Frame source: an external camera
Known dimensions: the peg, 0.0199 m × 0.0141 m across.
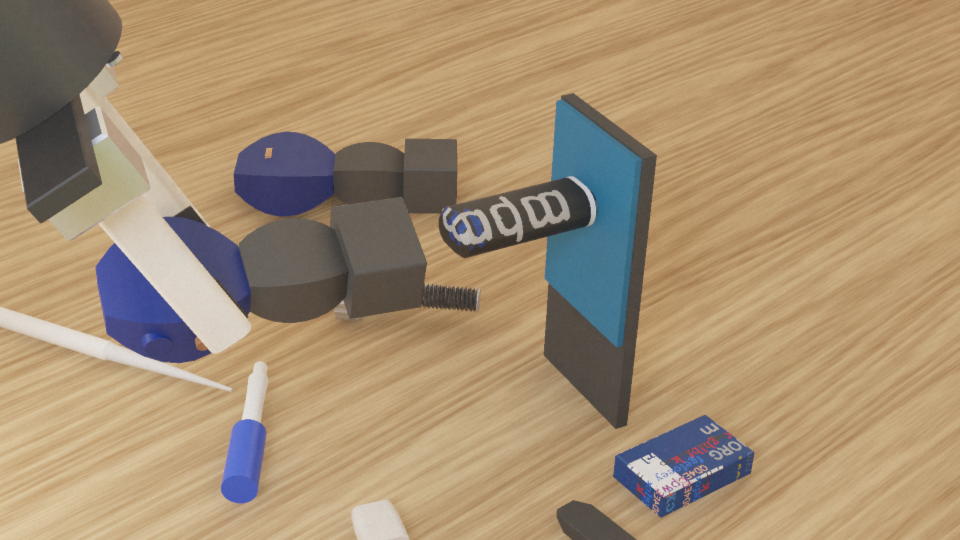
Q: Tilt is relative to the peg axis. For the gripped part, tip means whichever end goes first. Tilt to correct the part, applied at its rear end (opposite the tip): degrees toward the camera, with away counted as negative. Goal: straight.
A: 8.1°
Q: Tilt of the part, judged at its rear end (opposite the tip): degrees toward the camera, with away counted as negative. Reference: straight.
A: -8.1°
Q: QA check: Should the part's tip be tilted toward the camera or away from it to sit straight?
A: The tip should be tilted 8.1° away from the camera.
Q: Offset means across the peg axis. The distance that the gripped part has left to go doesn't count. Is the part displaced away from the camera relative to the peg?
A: Yes
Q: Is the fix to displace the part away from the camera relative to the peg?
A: No
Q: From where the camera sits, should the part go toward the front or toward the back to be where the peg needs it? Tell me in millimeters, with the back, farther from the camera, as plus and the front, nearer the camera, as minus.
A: -1.5 mm
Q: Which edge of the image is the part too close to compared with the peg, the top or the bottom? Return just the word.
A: bottom
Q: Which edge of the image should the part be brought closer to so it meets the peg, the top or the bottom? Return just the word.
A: top
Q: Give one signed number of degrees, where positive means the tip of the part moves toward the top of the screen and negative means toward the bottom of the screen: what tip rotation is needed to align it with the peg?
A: 5.4
